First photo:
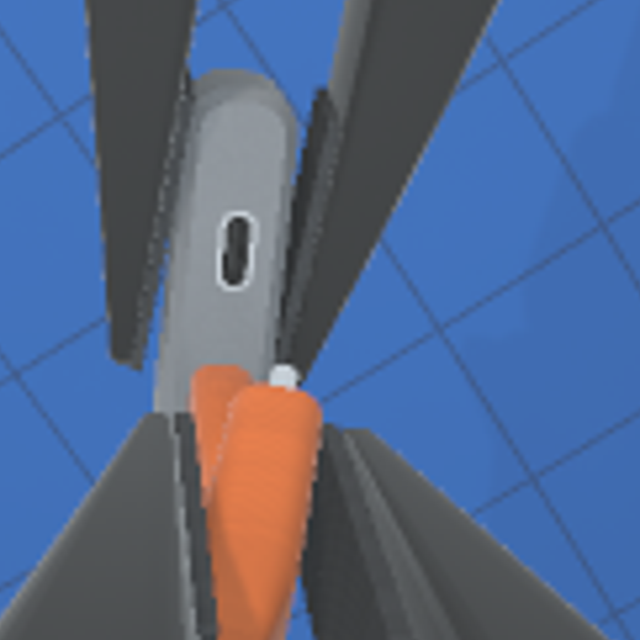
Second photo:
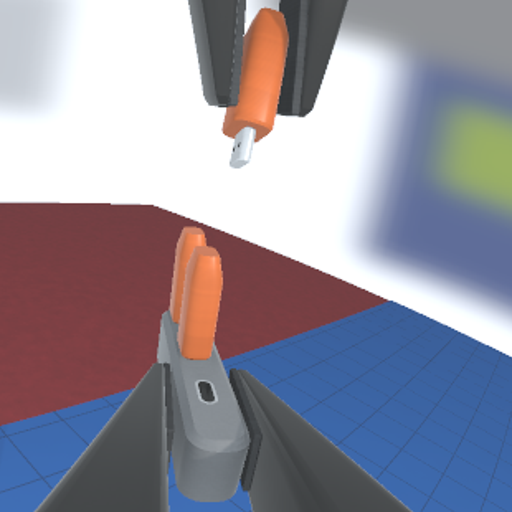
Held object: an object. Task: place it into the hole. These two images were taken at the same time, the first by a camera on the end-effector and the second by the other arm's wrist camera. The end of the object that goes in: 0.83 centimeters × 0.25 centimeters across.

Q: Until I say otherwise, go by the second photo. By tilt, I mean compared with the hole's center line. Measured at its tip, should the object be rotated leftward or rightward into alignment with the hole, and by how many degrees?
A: Rightward, 5°
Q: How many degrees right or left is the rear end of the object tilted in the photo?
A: 5° right.
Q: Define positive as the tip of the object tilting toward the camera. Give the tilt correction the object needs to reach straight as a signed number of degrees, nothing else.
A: -19
